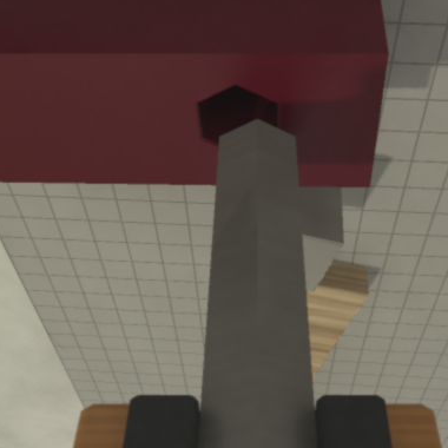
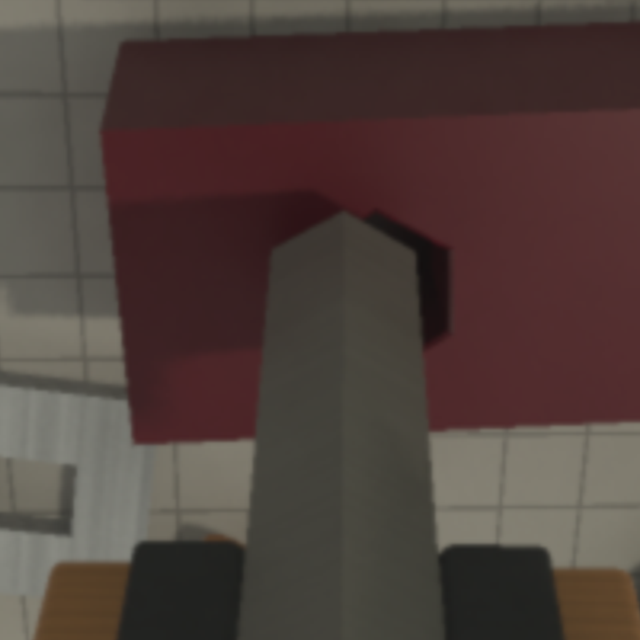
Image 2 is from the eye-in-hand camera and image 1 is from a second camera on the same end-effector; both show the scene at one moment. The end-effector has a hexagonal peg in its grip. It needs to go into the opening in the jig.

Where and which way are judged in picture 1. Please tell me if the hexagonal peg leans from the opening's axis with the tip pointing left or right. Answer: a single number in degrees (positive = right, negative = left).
-3
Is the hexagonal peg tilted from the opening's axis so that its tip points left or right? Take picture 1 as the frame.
Left
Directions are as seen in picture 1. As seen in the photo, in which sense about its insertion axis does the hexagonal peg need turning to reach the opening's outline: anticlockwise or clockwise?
anticlockwise
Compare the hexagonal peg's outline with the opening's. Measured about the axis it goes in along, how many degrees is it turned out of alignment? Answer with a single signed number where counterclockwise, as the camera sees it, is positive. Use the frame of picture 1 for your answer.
-2 degrees
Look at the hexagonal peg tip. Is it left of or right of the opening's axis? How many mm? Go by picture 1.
Right, 4.2 mm
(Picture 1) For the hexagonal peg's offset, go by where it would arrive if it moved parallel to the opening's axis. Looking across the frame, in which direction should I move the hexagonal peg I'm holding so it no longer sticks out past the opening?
To the left.
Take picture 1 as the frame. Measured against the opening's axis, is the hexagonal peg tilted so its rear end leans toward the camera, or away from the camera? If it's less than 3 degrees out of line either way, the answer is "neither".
Toward
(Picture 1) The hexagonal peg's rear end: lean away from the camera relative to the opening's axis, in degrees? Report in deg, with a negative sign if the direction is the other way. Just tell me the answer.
-4
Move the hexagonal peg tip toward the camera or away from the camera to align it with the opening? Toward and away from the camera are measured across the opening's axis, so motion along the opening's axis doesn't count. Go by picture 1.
Toward
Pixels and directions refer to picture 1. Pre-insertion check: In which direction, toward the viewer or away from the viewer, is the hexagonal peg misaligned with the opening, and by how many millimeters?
Away from the viewer, 2.6 mm
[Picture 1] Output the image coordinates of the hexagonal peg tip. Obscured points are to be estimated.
(257, 149)
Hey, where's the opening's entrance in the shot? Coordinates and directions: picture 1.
(238, 122)
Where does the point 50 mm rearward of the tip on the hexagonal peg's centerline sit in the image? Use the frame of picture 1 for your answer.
(257, 383)
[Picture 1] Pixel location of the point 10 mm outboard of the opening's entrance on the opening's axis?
(234, 157)
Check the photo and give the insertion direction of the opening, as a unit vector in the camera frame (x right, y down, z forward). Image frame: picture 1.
[0.06, -0.74, 0.67]
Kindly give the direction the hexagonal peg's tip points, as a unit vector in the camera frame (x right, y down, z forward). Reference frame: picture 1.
[0.00, -0.70, 0.72]
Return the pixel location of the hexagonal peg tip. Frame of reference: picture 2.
(342, 284)
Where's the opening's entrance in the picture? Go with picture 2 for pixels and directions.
(377, 295)
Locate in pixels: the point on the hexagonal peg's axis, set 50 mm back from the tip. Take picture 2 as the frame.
(341, 552)
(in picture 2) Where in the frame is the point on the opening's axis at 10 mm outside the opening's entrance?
(384, 332)
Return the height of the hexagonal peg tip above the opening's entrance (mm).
4.4 mm
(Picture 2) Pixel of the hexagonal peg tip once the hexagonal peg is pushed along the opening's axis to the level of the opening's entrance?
(340, 269)
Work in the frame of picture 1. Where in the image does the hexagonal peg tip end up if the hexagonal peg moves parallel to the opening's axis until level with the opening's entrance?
(258, 134)
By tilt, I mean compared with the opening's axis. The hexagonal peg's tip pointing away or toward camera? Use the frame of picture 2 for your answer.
toward
